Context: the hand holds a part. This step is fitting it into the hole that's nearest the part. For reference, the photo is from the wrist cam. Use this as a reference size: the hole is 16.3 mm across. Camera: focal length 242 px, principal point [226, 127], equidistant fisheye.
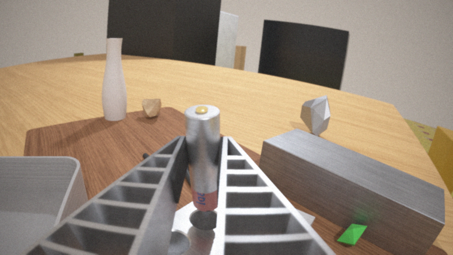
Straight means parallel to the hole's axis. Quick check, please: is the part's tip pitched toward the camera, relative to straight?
No

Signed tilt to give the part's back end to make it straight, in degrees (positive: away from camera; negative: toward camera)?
+7°

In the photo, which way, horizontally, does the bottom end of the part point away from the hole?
Right

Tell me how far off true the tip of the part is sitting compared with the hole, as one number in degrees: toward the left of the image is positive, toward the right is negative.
-5°
